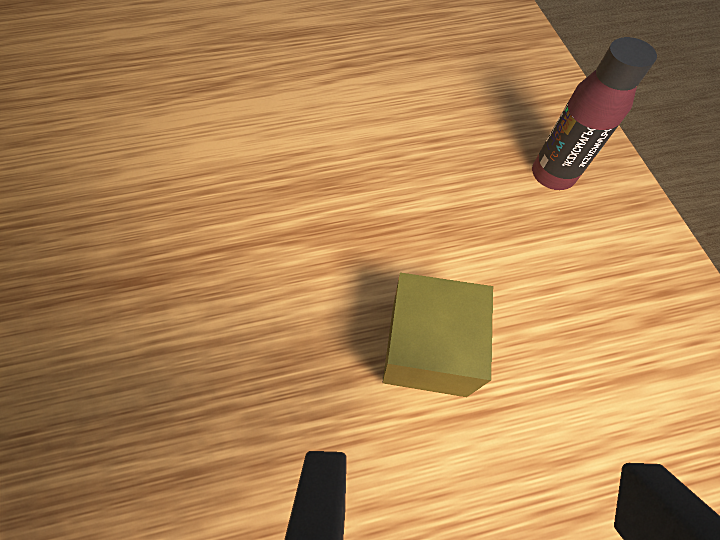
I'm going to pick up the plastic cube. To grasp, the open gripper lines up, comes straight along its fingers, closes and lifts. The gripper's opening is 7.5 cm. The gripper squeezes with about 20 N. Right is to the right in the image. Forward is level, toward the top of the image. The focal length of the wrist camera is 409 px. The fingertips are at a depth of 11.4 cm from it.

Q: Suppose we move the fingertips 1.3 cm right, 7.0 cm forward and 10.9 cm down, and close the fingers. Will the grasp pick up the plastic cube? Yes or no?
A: Yes

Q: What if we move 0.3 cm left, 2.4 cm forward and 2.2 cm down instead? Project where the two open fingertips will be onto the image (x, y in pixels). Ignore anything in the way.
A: (340, 406) and (553, 414)

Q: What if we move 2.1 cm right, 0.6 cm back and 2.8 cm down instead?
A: (410, 499) and (635, 508)

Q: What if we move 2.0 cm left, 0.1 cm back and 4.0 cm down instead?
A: (294, 482) and (498, 490)

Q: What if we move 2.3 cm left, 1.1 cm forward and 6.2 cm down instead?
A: (297, 450) and (473, 456)

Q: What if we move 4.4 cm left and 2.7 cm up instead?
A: (143, 486) and (484, 500)
